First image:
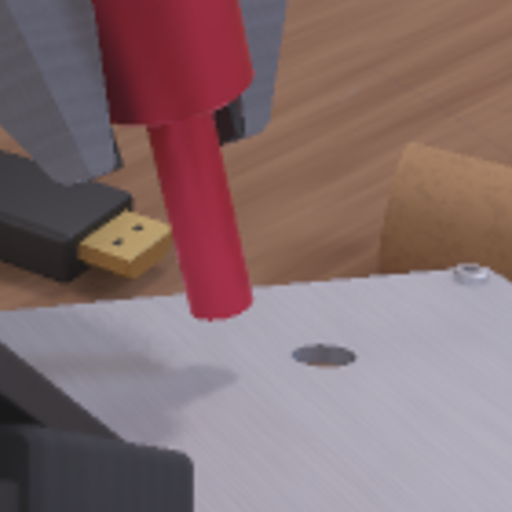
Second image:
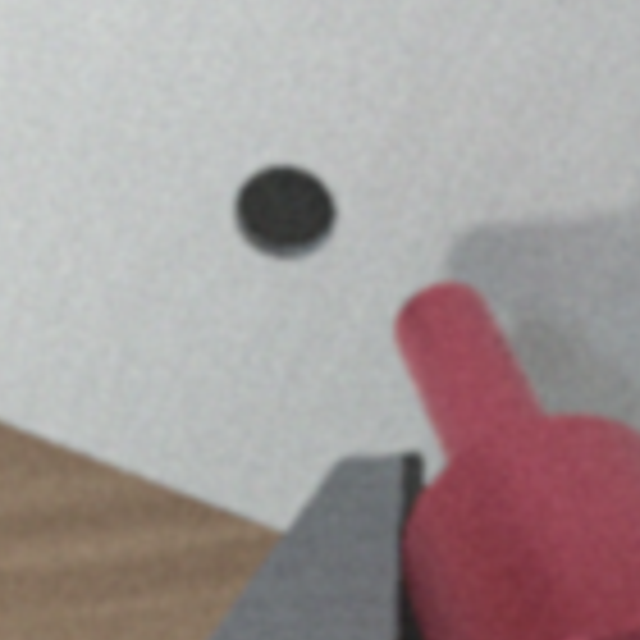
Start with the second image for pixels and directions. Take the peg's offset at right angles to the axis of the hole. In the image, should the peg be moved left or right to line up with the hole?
Left
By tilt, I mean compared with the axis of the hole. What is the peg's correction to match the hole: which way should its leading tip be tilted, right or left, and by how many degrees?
Right, 15 degrees
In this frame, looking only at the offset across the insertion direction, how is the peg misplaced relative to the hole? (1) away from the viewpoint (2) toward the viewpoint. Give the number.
1
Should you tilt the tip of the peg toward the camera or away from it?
away
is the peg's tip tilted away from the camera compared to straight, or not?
no
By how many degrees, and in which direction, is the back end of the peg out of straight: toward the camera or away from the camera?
2°, away from the camera
